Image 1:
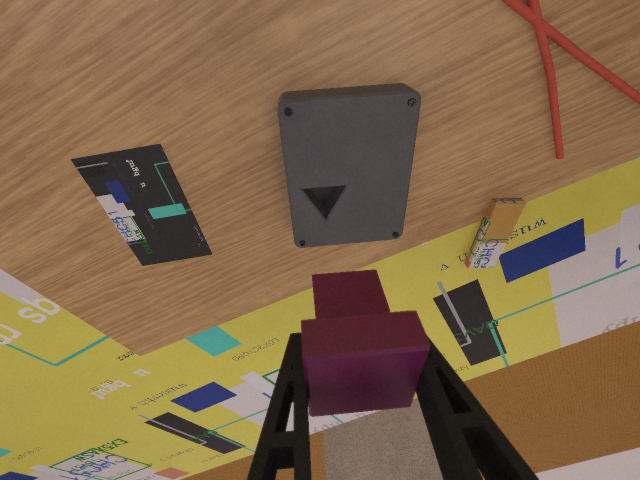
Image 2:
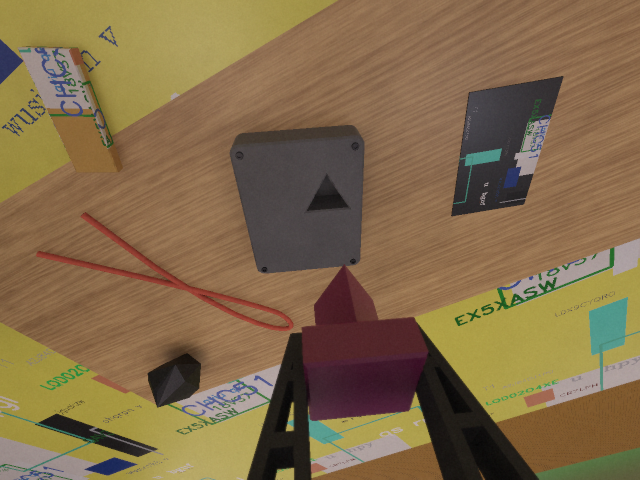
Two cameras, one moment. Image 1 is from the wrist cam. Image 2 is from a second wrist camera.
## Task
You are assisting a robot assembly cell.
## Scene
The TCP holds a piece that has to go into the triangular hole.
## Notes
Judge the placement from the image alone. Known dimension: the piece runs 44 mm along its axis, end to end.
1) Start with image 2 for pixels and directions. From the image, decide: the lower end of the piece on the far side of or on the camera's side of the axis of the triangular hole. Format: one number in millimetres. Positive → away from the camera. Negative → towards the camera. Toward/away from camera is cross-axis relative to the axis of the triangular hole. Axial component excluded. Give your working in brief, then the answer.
Image 2: tip at [343, 288], triangular hole at [327, 199]
Image 1: tip at [343, 283], triangular hole at [324, 199]
Let g be the gap along the axis, d the offset away from image 2's camera, and s the offset to the right in image 2
s ≈ -1.0 mm
In image 2 it looks 38.1 mm out along the axis: 0.5 g + 0.87 d = 38.1
In image 1 it looks 35.5 mm out along the axis: 0.5 g - 0.87 d + 0.01 s = 35.5
Solving: g = 73.6 mm, d = 1.5 mm
Answer: 1.5
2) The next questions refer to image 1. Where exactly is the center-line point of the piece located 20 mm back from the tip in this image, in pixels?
[351, 322]
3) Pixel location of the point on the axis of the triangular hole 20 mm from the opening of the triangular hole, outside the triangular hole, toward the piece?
[328, 216]
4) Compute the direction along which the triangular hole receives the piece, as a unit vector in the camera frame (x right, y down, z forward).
[-0.08, -0.60, 0.80]
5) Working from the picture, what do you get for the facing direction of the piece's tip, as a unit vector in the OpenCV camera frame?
[-0.08, -0.60, 0.80]
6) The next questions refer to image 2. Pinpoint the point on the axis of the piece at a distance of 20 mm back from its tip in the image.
[351, 327]
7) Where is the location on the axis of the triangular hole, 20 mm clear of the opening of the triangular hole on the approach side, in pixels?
[331, 216]
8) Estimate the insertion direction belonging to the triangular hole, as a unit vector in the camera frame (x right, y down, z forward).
[-0.08, -0.60, 0.80]
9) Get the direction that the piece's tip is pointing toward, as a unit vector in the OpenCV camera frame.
[-0.08, -0.60, 0.80]
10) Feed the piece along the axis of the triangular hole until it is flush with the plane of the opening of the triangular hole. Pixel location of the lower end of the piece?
[326, 201]
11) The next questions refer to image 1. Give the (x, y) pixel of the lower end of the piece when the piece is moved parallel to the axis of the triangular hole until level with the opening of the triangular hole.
[326, 196]
